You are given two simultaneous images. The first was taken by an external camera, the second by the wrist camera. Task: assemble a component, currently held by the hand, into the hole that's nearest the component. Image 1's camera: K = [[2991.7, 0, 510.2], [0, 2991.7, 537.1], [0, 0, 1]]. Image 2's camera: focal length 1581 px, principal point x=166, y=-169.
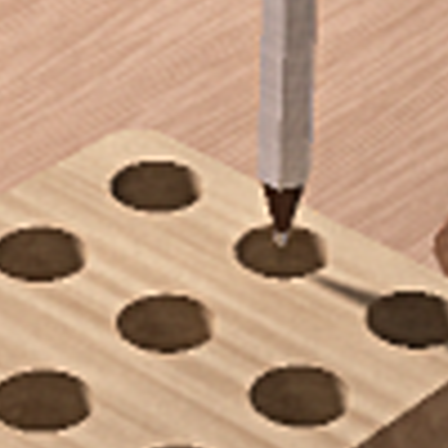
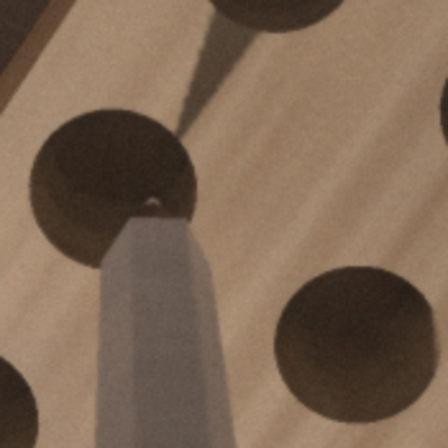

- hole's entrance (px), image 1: x=282, y=251
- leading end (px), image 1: x=281, y=245
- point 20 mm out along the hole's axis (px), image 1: x=285, y=162
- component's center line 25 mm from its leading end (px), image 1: x=285, y=136
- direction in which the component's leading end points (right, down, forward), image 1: [-0.08, 0.74, 0.67]
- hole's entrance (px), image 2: x=113, y=190
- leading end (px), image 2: x=152, y=203
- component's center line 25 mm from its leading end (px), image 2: x=157, y=300
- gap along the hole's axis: 4 mm
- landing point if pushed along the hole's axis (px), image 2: x=153, y=188
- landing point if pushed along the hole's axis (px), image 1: x=280, y=264

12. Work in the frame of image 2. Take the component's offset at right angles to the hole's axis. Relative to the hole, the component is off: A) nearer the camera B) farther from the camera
A

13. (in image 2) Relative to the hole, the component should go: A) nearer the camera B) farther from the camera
B

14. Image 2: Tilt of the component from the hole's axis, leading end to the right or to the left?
left

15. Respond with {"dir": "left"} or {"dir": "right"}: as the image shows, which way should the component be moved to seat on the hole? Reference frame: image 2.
{"dir": "left"}

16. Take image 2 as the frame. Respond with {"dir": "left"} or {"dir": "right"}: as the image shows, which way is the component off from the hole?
{"dir": "right"}

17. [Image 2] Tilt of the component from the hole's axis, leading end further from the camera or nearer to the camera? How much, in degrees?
1° further

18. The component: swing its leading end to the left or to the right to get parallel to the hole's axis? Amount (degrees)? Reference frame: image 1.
0°
